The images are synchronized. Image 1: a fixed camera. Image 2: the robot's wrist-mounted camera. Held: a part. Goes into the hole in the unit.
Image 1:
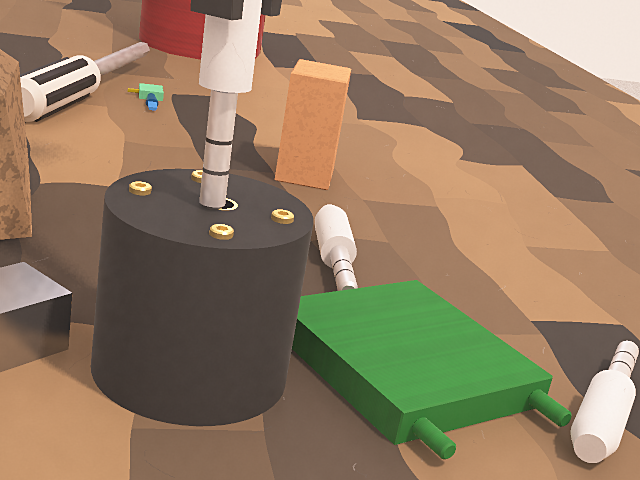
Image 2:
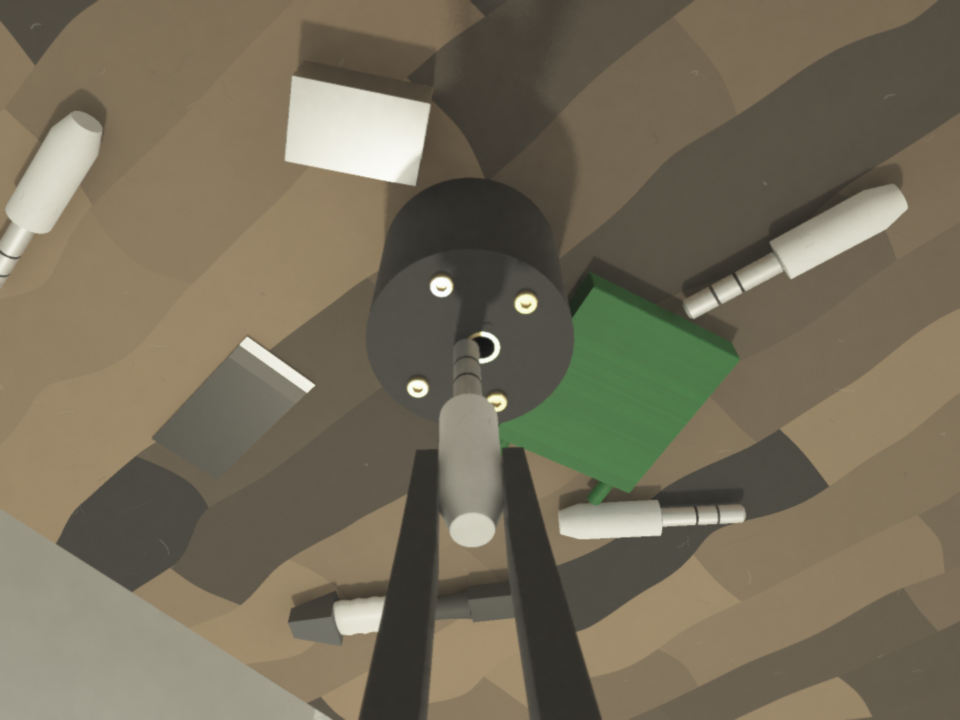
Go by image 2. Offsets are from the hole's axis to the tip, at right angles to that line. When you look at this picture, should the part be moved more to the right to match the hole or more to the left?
right
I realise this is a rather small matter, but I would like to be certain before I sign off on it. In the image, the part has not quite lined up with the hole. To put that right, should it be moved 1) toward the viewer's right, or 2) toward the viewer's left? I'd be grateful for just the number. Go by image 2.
1
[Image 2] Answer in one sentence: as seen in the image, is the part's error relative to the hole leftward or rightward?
Its error is leftward.
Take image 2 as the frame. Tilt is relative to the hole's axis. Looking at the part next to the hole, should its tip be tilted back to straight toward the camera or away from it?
Its tip should be tilted back toward the camera.
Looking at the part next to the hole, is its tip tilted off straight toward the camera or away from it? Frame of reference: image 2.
Its tip is tilted off away from the camera.
